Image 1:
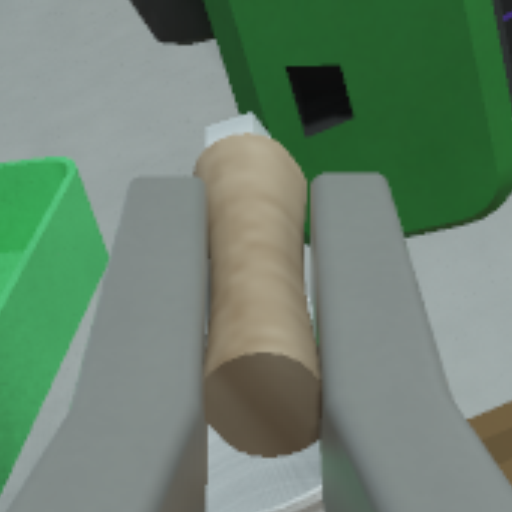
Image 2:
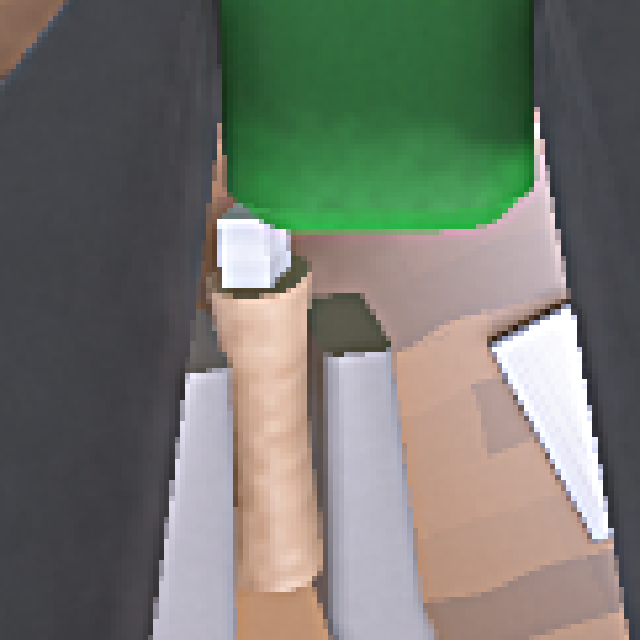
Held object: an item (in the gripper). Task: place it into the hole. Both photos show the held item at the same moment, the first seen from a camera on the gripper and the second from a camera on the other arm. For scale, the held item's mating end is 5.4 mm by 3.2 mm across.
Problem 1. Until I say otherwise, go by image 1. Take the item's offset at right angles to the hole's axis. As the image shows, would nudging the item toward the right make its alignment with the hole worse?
No

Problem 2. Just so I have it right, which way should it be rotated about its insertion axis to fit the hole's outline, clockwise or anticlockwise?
Clockwise

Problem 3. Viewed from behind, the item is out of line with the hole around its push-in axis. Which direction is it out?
Counterclockwise

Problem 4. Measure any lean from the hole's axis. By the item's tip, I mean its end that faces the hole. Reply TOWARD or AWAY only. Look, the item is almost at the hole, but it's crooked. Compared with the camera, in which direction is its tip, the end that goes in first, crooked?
TOWARD

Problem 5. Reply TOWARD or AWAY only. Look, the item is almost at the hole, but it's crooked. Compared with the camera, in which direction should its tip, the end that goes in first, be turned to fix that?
AWAY

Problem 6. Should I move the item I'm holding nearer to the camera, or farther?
I should move it nearer.

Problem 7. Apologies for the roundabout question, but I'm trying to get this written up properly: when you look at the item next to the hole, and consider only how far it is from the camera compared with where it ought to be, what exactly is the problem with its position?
It's too far from the camera

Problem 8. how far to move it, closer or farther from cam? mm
closer, 0.9 mm

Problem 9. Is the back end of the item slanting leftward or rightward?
It slants rightward.
